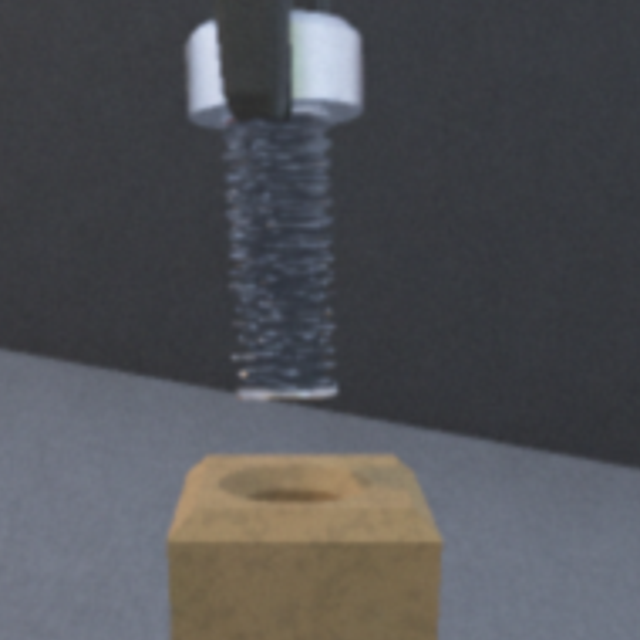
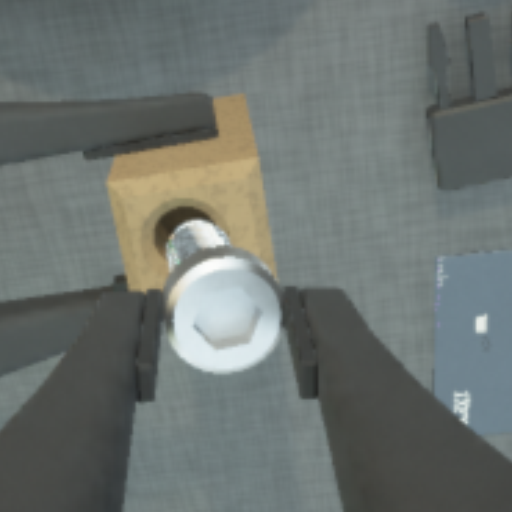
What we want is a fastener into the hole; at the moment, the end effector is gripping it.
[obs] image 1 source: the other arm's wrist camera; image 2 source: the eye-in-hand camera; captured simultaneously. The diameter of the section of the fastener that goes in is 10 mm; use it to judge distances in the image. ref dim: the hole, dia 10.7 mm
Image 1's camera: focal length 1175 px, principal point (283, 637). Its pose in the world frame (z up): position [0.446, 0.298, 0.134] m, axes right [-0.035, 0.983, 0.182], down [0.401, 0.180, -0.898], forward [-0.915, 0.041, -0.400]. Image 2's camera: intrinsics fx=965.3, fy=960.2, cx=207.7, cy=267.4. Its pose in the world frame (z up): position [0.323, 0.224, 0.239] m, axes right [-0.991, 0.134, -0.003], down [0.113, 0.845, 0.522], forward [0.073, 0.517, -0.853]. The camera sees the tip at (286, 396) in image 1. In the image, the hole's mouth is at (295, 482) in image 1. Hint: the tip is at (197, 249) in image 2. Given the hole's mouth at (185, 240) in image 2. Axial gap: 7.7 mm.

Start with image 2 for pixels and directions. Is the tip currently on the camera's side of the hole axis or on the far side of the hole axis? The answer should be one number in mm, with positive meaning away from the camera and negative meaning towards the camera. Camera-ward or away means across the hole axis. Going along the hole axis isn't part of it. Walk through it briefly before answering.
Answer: Image 2: tip at (197, 249), hole at (185, 240)
Image 1: tip at (286, 396), hole at (295, 482)
Let g be the gap along the axis, d the offset away from image 2's camera, and s the offset to the right in image 2
s ≈ 2.1 mm
In image 2 it looks 1.3 mm out along the axis: 0.33 g + 0.94 d - 0.02 s = 1.3
In image 1 it looks 8.0 mm out along the axis: 0.97 g - 0.05 d + 0.24 s = 8.0
Solving: g = 7.7 mm, d = -1.3 mm
So: -1.3
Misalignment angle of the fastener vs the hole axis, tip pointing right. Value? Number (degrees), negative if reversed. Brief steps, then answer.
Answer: Tip at (197, 249)
30 mm back along its center line: (225, 315)
If it were straight, that would be at (197, 329)
The difference has a component of 28.4 px right
At about 7.93 px/mm, that's 28.4 / 7.93 = 3.6 mm
Its tail end leans asin(3.6 / 30) = 7° that way, so its tip points left
So: -7
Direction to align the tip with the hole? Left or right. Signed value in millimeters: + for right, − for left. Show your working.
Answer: Tip at (197, 249), hole at (185, 240)
Gap along the axis ≈ 7.7 mm
Pushed straight in, it lands at (198, 234)
Its miss has a component of 12.6 px right
Scale that way ≈ 6.13 px/mm
Offset = 12.6 / 6.13 = 2.1 mm
So: -2.1
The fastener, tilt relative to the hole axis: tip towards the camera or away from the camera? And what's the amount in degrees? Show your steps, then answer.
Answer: Tip at (197, 249)
30 mm back along its center line: (225, 315)
If it were straight, that would be at (197, 329)
The difference has a component of 13.8 px towards the camera
At about 7.22 px/mm, that's 13.8 / 7.22 = 1.9 mm
Its tail end leans asin(1.9 / 30) = 4° that way, so its tip points away from the camera
So: 4° away
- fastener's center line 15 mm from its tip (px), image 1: (280, 228)
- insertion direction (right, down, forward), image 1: [0.00, 0.93, 0.37]
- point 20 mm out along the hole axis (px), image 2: (183, 286)
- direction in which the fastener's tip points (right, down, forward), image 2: [-0.13, -0.30, 0.95]
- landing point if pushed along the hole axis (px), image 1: (286, 476)
